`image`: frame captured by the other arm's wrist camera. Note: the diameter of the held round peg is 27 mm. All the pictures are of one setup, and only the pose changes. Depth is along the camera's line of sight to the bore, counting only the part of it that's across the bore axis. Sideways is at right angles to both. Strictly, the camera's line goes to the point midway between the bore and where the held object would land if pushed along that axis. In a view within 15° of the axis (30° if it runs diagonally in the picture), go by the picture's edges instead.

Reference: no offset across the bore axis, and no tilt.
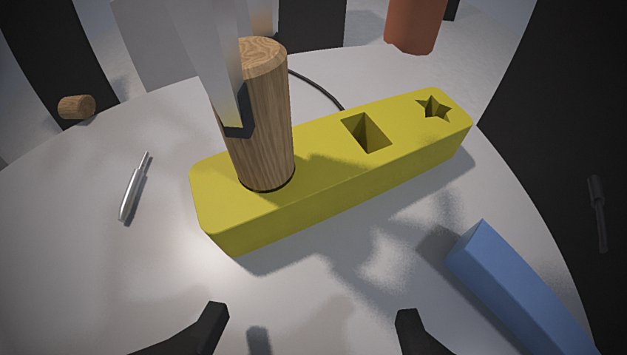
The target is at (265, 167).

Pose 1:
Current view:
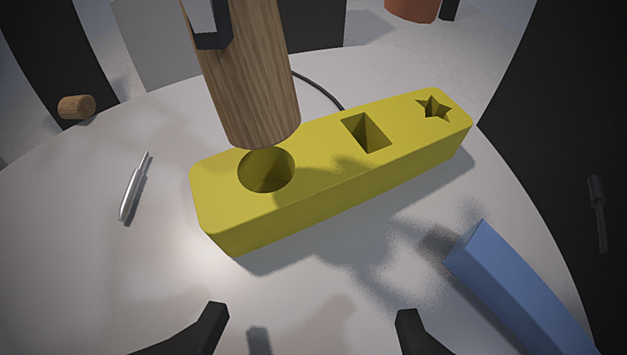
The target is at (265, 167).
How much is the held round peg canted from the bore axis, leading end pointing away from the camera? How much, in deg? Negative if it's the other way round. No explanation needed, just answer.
-16
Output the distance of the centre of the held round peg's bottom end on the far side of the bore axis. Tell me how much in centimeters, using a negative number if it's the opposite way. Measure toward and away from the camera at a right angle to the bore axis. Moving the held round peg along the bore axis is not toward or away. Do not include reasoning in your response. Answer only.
-0.63
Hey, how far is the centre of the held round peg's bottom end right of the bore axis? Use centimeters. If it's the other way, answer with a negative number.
0.29
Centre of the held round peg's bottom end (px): (265, 130)
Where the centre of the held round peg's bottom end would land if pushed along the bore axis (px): (274, 177)

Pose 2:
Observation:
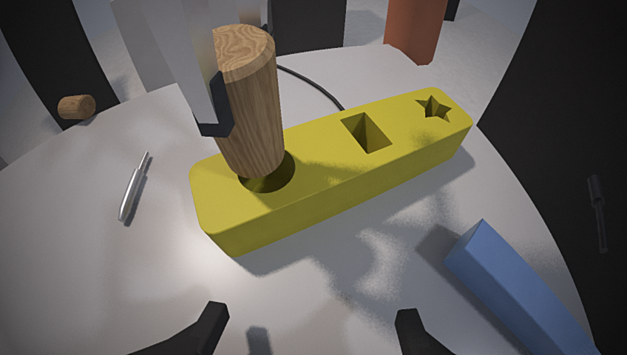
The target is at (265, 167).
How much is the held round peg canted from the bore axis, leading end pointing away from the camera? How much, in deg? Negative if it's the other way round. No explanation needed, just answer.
10
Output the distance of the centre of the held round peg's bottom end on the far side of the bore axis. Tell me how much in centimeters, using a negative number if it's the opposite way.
0.46
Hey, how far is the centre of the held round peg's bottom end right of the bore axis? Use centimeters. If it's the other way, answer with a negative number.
-0.30
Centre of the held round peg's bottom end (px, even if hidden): (255, 153)
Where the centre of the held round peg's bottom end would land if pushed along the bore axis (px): (257, 162)

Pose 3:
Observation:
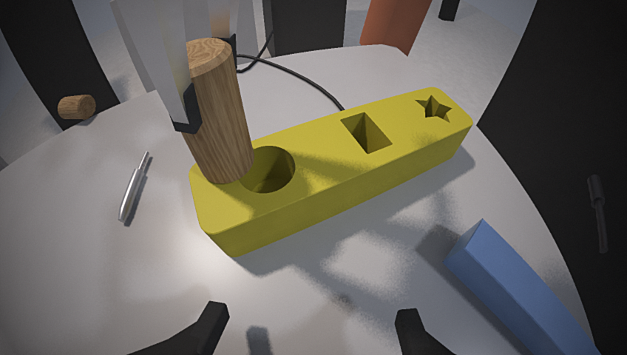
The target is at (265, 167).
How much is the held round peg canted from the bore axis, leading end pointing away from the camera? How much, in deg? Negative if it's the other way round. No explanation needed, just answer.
0
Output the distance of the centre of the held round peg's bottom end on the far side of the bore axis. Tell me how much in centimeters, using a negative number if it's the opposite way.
1.05
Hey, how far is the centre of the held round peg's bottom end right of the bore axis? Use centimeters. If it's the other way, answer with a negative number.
-1.63
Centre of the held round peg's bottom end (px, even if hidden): (227, 162)
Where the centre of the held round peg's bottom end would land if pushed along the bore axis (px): (227, 162)
